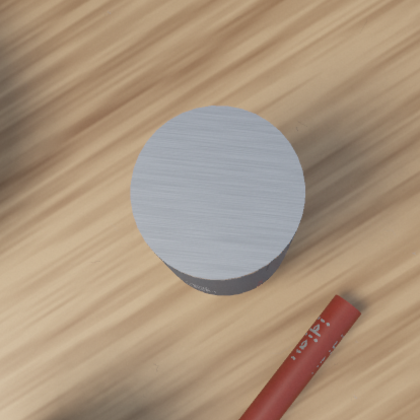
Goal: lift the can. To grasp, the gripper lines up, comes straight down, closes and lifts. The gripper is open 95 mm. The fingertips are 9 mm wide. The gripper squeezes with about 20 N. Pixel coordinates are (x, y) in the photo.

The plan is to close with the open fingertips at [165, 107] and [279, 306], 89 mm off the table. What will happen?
It's held firmly, and lifts cleanly.
